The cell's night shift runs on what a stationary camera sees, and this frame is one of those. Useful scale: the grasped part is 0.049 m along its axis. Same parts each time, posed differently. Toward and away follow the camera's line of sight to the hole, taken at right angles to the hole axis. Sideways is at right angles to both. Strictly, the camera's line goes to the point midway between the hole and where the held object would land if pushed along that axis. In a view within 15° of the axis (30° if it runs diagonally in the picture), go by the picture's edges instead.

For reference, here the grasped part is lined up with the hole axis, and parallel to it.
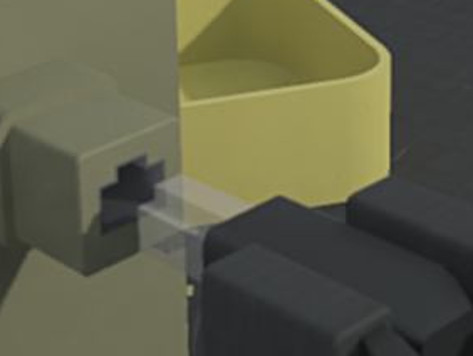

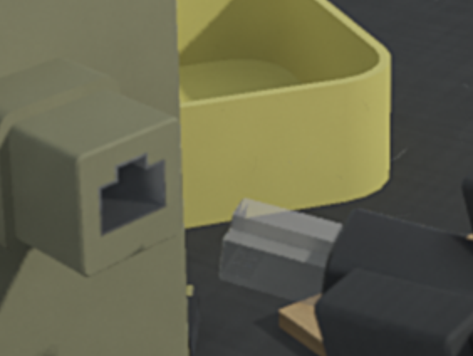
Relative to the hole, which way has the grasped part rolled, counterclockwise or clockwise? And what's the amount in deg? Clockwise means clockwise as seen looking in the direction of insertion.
0°
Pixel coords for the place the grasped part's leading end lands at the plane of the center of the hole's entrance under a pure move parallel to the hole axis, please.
[169, 207]
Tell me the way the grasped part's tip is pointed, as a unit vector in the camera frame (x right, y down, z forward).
[-0.92, -0.20, 0.34]

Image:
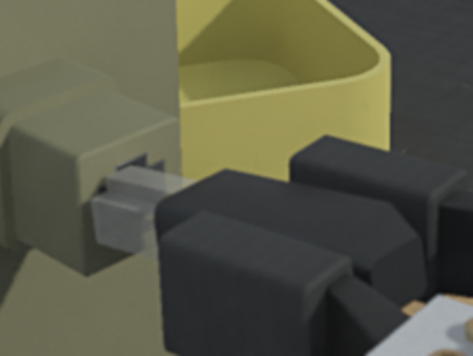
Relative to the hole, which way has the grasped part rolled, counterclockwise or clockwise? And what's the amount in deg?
0°
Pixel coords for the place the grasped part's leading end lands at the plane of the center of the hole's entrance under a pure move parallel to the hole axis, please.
[117, 204]
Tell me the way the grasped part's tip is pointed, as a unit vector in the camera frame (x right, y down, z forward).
[-0.67, -0.06, 0.74]

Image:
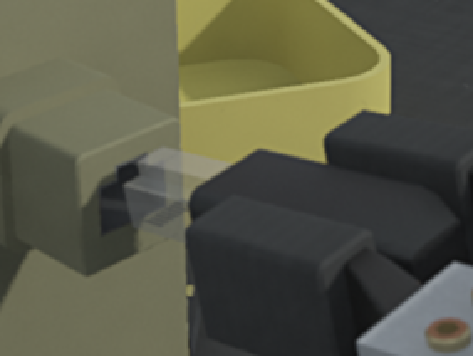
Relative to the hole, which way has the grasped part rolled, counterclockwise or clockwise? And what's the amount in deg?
counterclockwise, 6°
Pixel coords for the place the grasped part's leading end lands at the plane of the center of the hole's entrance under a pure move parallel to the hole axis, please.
[132, 177]
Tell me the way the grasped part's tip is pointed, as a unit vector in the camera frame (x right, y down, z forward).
[-0.66, -0.07, 0.74]
